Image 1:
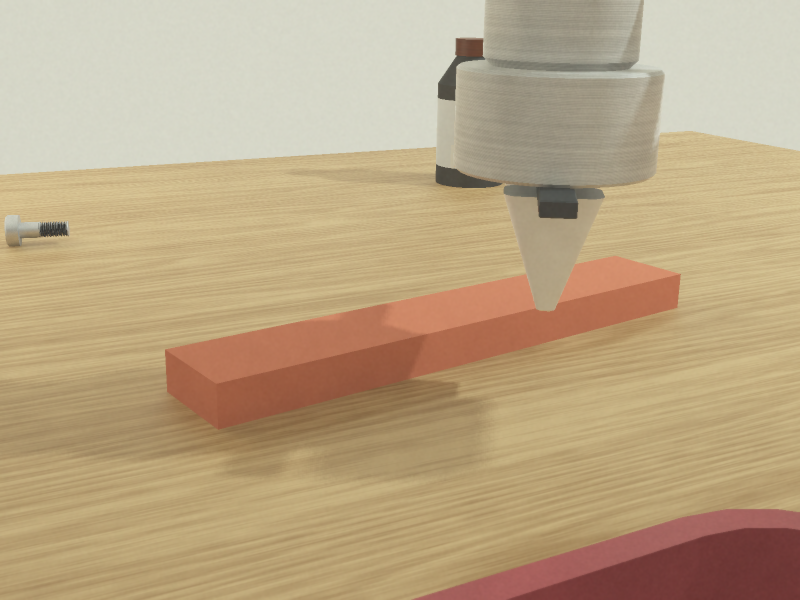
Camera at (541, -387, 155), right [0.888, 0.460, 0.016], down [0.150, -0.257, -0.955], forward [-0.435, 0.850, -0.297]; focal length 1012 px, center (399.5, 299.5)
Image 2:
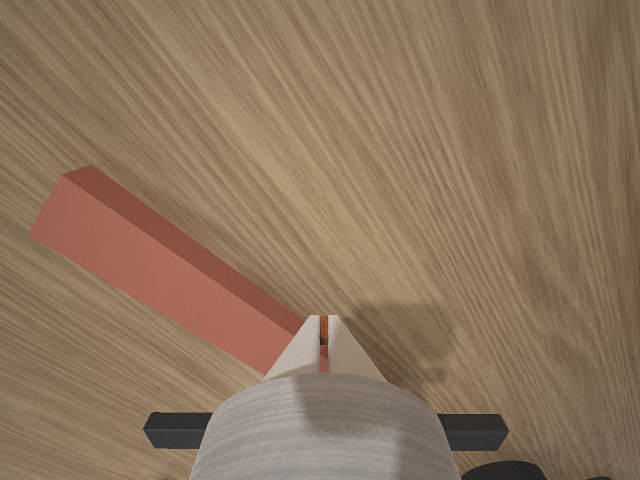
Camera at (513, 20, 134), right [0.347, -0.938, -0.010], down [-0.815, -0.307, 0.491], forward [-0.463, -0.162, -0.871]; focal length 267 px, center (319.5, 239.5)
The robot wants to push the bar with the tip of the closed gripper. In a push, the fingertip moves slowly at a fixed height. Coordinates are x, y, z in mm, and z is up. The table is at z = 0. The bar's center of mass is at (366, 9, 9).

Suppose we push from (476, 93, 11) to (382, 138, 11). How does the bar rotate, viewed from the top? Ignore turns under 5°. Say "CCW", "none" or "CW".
CCW
